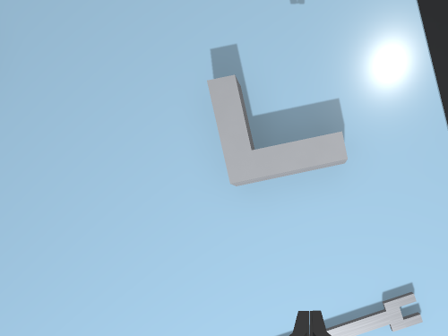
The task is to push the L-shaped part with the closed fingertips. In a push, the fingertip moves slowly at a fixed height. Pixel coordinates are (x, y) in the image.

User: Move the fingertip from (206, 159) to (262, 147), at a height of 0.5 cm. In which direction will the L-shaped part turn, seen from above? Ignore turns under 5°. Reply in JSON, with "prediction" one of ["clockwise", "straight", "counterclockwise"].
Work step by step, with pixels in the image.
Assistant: In the image, it goes mostly right.
The center of mass is at (266, 144).
The push's line passes through the center of mass.
Pushing right, through the center of mass, slides it with almost no turn.
Answer: {"prediction": "straight"}
